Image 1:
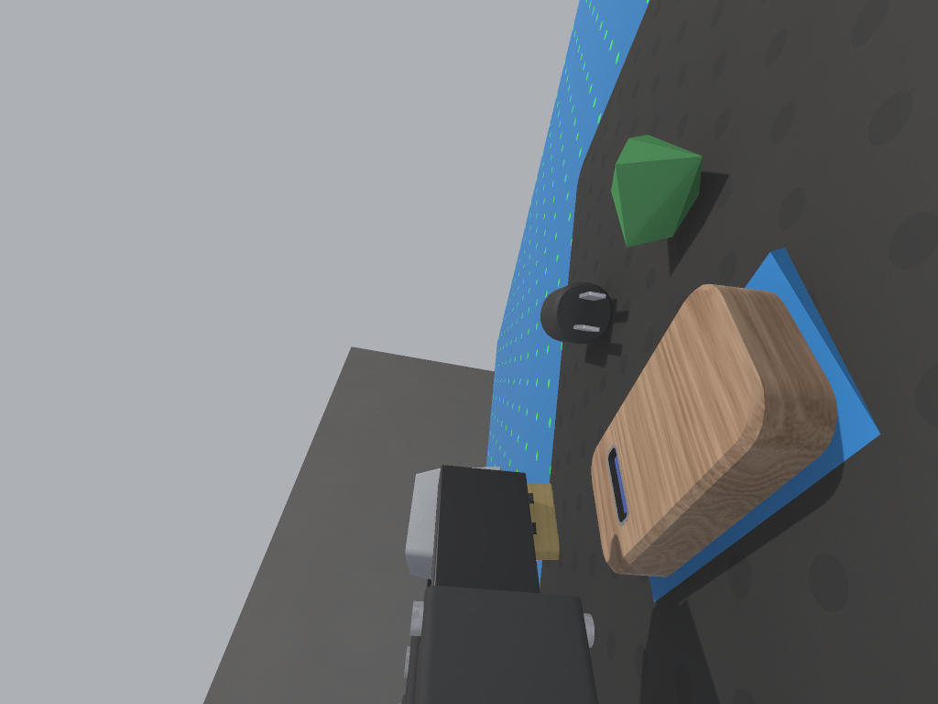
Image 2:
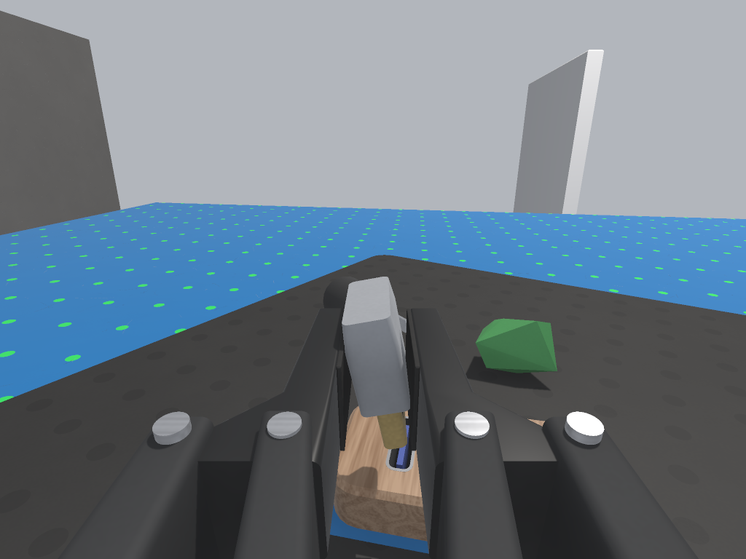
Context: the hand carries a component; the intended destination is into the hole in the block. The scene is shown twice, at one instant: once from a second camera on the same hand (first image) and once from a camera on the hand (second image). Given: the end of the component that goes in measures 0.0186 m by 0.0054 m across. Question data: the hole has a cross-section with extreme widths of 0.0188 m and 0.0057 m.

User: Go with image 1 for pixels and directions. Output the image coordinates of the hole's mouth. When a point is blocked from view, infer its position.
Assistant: (617, 483)
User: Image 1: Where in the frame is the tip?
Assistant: (554, 519)
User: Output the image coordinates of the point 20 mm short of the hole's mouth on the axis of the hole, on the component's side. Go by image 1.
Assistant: (538, 477)
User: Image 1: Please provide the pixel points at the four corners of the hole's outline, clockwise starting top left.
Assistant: (614, 445), (628, 514), (619, 524), (607, 456)
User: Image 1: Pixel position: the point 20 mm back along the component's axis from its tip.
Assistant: (469, 520)
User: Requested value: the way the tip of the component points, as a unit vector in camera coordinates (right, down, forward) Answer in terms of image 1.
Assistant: [1.00, -0.03, -0.04]
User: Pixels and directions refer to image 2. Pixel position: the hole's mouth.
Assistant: (403, 441)
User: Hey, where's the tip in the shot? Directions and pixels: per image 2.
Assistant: (394, 420)
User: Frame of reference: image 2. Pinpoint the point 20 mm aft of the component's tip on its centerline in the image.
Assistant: (379, 351)
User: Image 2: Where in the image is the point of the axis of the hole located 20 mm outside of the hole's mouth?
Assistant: (405, 384)
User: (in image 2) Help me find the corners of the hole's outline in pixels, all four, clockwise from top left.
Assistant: (398, 417), (416, 419), (409, 470), (387, 466)
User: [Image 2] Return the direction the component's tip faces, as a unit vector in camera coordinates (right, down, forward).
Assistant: [0.19, 0.91, 0.36]
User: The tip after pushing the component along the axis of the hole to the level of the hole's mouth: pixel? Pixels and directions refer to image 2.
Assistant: (393, 470)
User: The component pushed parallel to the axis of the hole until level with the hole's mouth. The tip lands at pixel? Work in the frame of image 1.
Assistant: (622, 524)
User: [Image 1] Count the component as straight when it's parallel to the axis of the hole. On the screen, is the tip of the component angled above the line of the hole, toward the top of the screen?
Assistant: Yes
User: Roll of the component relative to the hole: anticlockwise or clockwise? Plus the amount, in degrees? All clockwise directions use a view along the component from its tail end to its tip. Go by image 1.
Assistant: 11° anticlockwise
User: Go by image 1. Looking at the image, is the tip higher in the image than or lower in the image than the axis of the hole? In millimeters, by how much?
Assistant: 9.6 mm lower
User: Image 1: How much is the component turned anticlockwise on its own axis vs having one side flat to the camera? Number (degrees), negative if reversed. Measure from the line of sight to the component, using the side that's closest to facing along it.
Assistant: 35
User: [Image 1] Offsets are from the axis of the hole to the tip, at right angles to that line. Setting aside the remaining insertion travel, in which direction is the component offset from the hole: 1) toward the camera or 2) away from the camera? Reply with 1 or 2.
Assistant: 1
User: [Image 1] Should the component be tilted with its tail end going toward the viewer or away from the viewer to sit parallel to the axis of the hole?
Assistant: toward
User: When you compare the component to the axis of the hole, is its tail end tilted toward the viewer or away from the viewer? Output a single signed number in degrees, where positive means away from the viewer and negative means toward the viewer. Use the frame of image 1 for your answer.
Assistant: 10
